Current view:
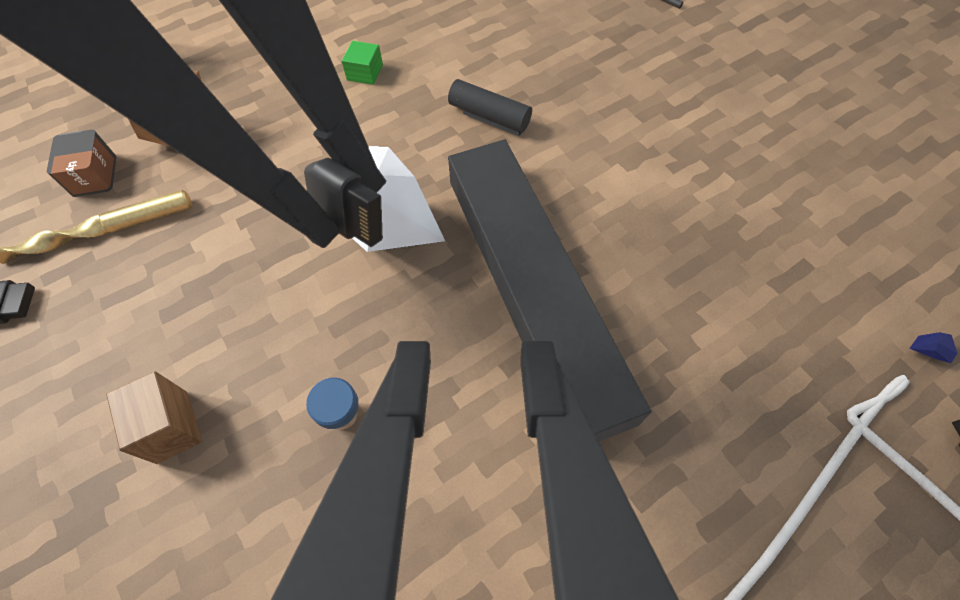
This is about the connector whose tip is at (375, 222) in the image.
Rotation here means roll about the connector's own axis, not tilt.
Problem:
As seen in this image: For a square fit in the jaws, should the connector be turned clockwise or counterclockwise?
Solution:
Counterclockwise
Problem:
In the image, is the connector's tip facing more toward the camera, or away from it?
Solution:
Toward
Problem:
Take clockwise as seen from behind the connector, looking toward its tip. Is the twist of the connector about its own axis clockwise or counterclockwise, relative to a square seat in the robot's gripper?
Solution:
Counterclockwise
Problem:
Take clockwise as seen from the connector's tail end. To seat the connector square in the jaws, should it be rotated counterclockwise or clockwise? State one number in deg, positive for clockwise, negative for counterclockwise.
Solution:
21.8
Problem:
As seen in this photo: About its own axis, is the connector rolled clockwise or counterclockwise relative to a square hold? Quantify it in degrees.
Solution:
21.8 degrees clockwise
